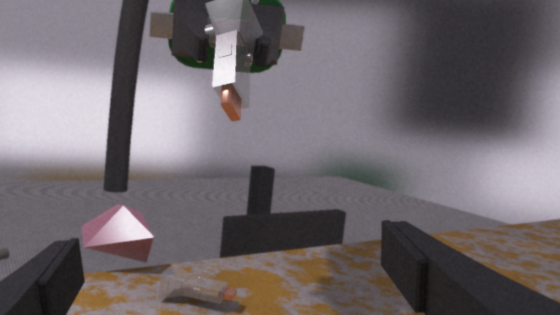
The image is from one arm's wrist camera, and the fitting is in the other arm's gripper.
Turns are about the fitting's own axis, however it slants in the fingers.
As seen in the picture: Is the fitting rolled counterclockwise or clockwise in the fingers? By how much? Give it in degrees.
Counterclockwise, 27°
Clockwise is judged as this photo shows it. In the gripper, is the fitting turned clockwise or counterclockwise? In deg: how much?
Counterclockwise, 27°
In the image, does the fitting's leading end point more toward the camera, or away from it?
Toward
